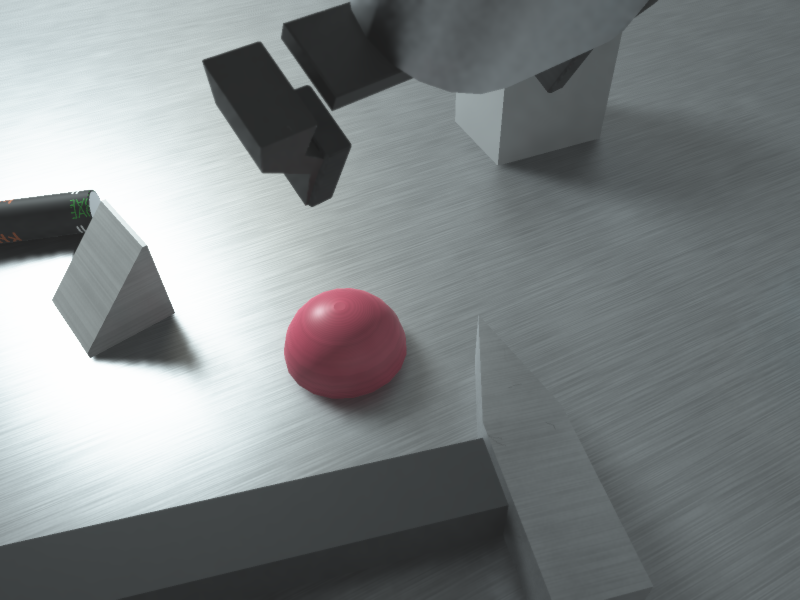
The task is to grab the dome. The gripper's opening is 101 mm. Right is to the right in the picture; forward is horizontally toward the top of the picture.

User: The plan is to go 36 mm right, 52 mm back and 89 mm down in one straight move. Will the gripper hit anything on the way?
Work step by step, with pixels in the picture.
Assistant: Path of the gripper's tip: (433, 116) to (527, 384)
Height above the table: 87 mm to -3 mm
After 90 mm, a finger hits the hammer at (409, 454).
Answer: Yes.
